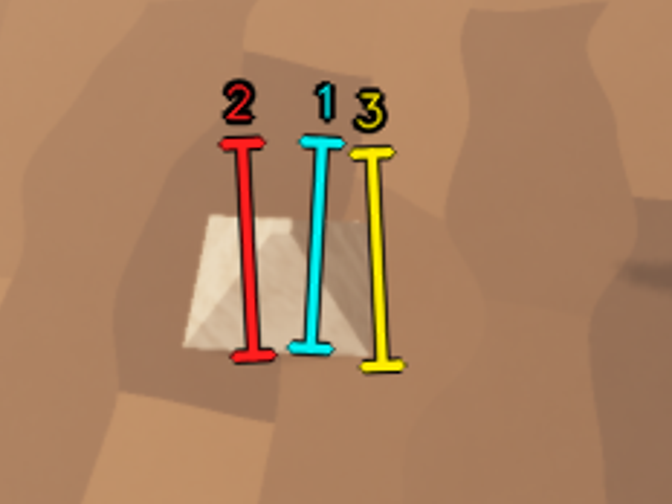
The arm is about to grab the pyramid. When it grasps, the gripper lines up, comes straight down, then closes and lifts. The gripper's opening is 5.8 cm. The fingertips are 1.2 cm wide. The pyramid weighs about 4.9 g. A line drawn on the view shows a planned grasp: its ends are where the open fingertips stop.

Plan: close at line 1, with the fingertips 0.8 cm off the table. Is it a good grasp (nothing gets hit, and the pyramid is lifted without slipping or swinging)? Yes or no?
No
